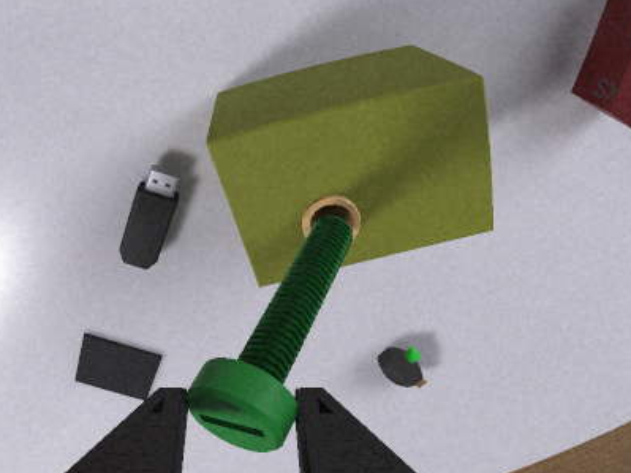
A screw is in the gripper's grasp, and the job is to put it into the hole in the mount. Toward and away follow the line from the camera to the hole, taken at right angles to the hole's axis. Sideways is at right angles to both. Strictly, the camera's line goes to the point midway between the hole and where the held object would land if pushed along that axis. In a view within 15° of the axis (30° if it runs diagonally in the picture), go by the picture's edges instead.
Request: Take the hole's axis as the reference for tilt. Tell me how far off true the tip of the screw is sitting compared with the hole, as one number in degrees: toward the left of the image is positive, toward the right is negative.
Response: -29°
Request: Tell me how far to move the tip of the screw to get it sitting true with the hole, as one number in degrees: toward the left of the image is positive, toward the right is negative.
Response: 29°
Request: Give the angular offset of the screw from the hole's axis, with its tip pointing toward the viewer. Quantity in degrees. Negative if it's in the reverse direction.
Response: 2
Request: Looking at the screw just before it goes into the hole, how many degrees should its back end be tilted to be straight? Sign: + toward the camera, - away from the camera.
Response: +2°
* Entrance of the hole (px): (331, 224)
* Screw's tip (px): (334, 231)
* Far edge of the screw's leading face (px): (339, 247)
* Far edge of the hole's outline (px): (337, 242)
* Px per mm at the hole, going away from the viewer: 3.0
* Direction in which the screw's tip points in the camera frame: [0.43, -0.71, 0.56]
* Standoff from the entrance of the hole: 4.0 mm
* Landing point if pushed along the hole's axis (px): (331, 224)
